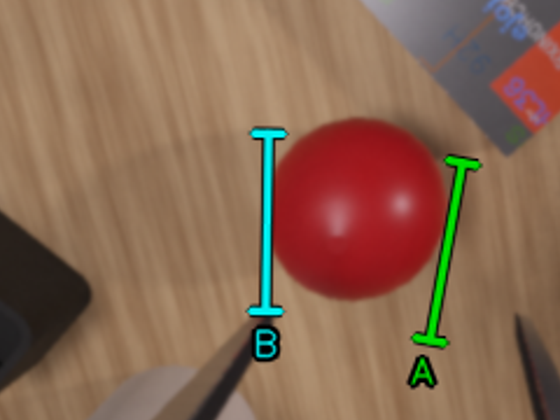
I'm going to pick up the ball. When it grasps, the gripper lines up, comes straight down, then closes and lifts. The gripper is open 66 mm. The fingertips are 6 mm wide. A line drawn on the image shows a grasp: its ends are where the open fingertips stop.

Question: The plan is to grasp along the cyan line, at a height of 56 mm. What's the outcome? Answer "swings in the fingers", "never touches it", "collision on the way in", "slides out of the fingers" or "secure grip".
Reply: slides out of the fingers
